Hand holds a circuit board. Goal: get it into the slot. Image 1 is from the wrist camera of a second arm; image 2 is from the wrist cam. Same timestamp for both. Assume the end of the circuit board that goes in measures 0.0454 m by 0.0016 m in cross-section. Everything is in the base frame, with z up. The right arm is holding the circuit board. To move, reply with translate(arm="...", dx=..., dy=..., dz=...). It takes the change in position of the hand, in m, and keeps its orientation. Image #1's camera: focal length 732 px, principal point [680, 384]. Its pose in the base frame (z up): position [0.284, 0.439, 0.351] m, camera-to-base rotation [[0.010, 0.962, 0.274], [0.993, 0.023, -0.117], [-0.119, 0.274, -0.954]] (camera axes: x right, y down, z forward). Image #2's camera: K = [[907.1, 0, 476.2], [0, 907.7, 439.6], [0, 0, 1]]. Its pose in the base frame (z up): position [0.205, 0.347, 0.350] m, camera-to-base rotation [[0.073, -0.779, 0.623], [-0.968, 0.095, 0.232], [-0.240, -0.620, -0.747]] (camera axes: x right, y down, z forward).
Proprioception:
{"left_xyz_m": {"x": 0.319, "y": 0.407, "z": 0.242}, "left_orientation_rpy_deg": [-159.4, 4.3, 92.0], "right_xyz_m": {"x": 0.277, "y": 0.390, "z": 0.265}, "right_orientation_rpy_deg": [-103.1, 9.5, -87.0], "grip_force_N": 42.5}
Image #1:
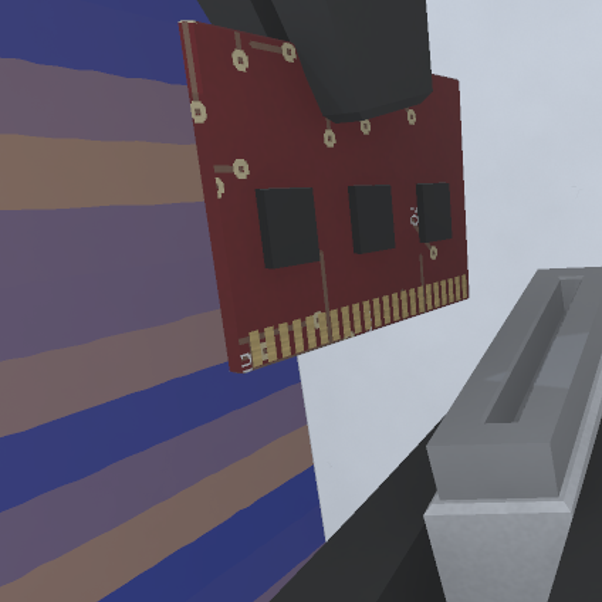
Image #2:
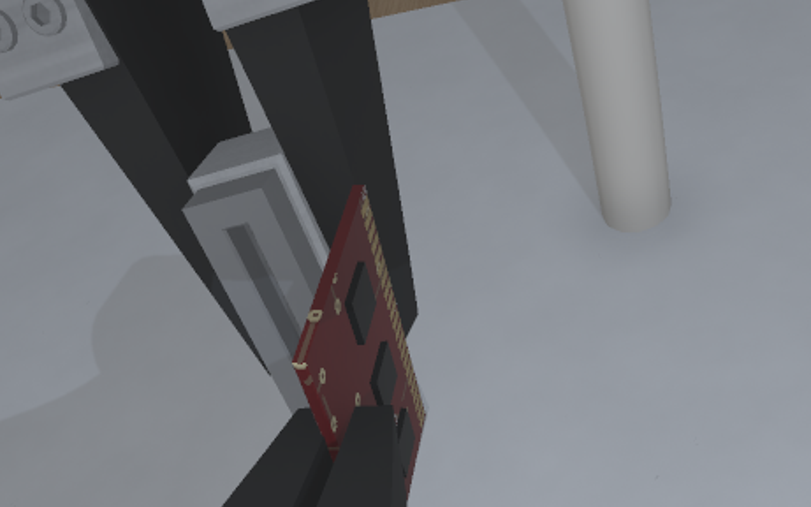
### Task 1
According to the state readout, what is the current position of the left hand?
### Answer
{"x": 0.319, "y": 0.407, "z": 0.242}

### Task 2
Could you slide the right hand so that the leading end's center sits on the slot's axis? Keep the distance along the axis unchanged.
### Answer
translate(arm="right", dx=-0.002, dy=0.019, dz=-0.008)

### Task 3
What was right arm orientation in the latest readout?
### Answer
[-103.1, 9.5, -87.0]
